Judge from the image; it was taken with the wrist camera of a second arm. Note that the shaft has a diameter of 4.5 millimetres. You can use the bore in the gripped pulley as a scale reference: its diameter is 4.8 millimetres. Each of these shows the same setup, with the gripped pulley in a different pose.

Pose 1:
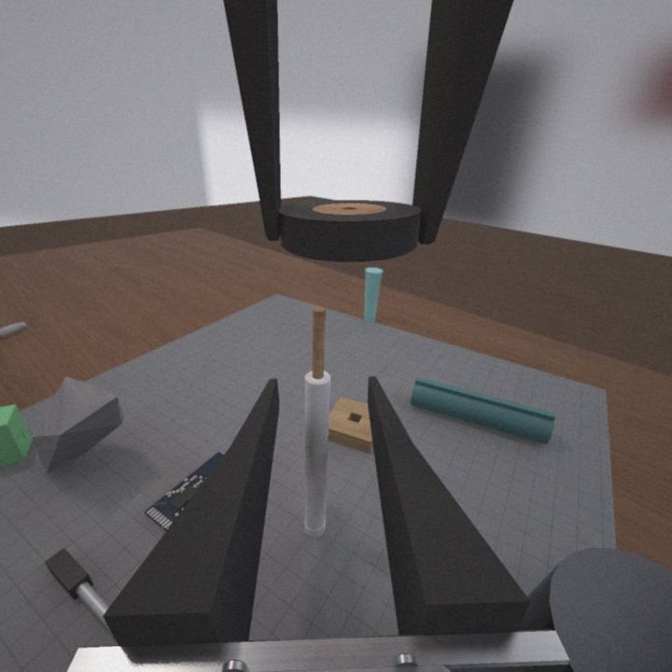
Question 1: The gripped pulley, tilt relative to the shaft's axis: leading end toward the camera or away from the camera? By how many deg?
toward, 1°
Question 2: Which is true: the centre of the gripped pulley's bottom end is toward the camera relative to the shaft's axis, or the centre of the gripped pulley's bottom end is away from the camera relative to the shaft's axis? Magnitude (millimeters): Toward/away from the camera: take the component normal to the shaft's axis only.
away, 1 mm
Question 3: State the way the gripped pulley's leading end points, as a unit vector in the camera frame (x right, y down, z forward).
[0.01, 0.89, 0.46]
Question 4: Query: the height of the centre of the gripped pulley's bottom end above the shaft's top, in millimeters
23 mm

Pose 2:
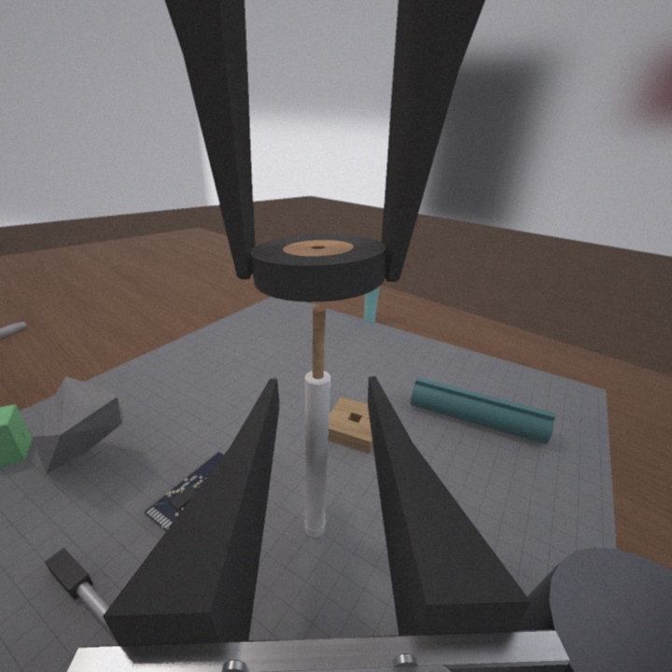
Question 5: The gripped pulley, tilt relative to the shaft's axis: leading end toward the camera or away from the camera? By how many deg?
toward, 2°
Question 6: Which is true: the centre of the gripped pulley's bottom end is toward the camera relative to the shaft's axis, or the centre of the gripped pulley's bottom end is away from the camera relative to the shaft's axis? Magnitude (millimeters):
0 mm
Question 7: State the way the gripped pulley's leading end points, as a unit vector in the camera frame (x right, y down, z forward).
[0.03, 0.90, 0.44]
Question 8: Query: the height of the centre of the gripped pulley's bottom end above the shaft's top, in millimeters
10 mm
